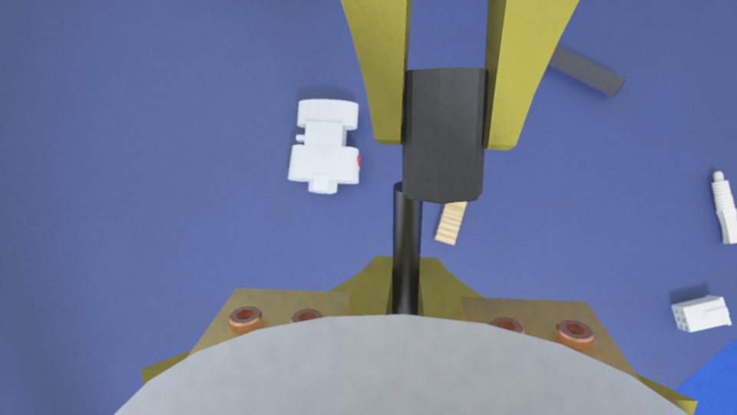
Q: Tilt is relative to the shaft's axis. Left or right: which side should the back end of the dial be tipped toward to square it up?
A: Right
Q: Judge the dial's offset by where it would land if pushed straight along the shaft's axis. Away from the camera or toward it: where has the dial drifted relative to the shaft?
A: Toward it
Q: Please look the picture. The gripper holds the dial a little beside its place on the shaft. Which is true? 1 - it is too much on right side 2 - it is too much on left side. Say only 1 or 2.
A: 1
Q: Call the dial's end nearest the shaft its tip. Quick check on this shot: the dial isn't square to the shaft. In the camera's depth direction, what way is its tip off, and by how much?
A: Toward the camera, 13°
